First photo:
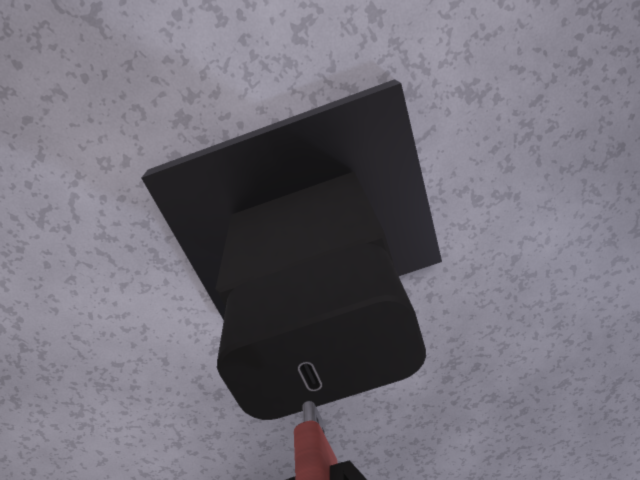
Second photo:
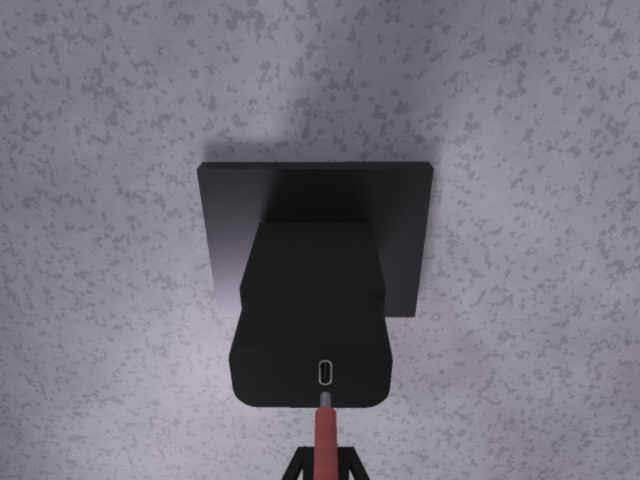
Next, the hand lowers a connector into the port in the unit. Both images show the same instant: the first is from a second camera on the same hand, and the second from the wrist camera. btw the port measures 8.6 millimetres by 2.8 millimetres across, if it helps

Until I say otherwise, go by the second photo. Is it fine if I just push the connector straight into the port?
Yes. It's lined up and straight, so slide it straight in.
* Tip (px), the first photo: (313, 413)
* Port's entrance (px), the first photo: (310, 376)
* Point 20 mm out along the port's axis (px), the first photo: (317, 457)
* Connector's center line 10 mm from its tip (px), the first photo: (317, 458)
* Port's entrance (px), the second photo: (325, 372)
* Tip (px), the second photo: (325, 402)
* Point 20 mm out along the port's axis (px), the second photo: (325, 435)
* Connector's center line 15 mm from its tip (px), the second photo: (325, 456)
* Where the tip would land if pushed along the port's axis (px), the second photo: (325, 372)
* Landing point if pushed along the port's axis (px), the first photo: (309, 376)
